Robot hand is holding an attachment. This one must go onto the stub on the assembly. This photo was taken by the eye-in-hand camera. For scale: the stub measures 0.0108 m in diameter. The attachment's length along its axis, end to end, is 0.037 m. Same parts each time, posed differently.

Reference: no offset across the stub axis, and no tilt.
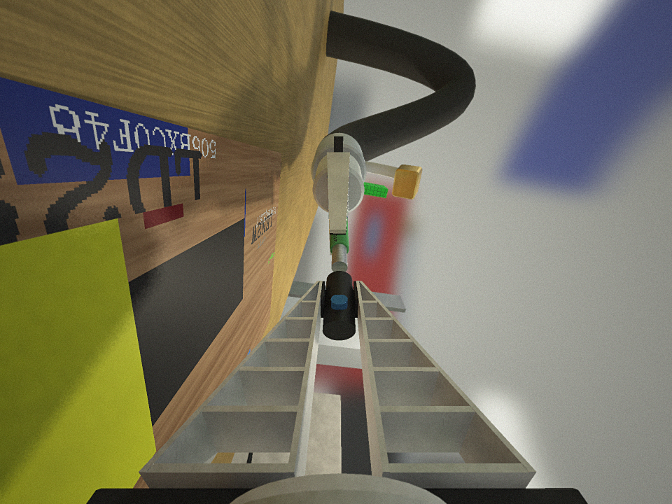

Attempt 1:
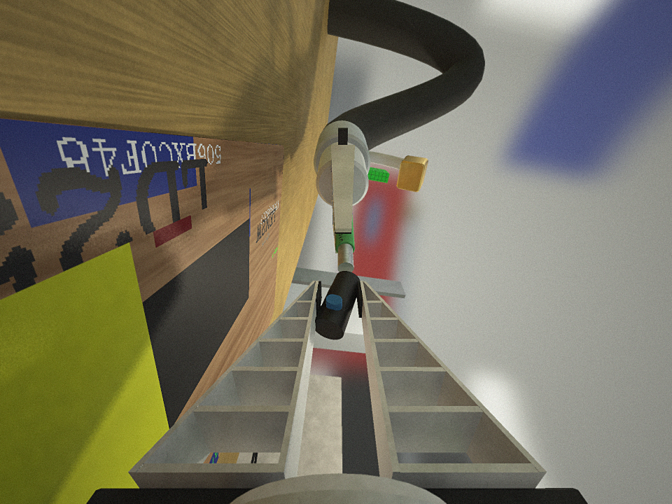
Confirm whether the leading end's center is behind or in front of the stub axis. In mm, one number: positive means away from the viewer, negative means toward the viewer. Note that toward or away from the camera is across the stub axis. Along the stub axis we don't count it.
-1.2
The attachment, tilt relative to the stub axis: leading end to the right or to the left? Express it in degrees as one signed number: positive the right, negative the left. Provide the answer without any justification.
17.5
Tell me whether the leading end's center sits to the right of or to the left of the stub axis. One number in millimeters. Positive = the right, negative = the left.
1.3

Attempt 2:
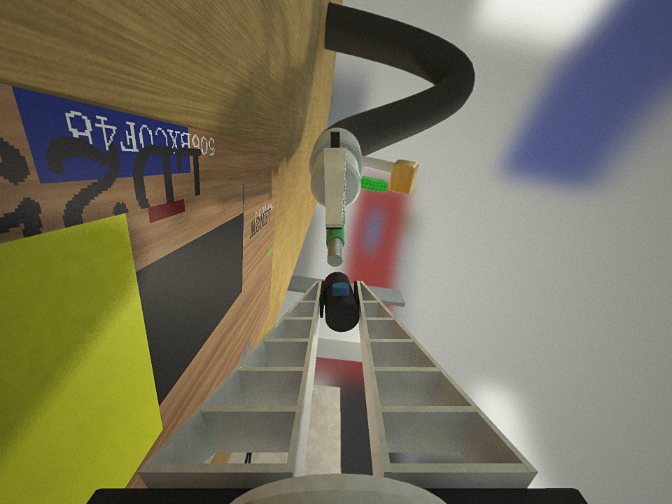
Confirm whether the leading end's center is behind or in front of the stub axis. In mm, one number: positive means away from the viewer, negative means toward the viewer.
1.8
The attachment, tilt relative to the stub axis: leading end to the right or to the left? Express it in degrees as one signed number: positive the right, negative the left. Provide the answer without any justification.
-4.6
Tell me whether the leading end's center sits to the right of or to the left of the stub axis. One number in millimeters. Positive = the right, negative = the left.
1.6

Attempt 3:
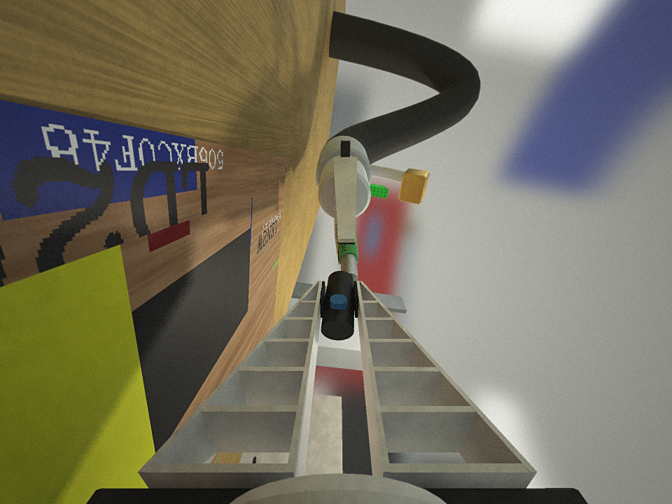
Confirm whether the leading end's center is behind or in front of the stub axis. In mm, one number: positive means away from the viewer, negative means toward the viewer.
-2.1
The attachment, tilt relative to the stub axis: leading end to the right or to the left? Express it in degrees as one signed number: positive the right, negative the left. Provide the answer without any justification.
2.7
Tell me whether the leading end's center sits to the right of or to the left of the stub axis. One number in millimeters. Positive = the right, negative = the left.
-5.5

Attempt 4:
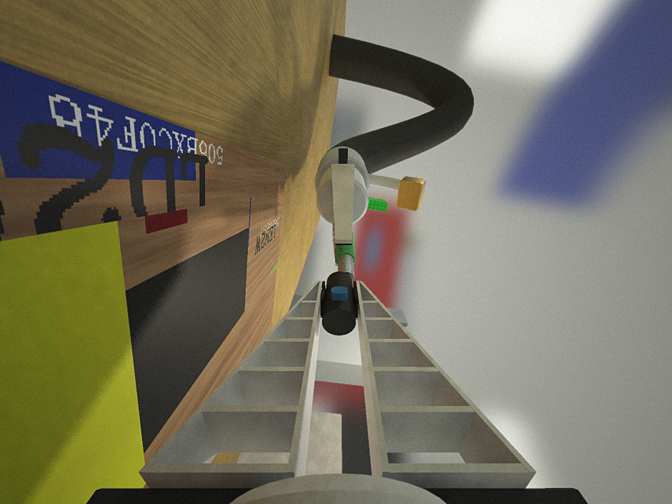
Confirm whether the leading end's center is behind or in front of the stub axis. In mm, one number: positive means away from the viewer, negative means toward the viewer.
-0.1
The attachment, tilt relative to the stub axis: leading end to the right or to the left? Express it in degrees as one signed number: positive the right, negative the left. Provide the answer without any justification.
0.0
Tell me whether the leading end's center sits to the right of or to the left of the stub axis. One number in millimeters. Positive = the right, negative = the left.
-4.2
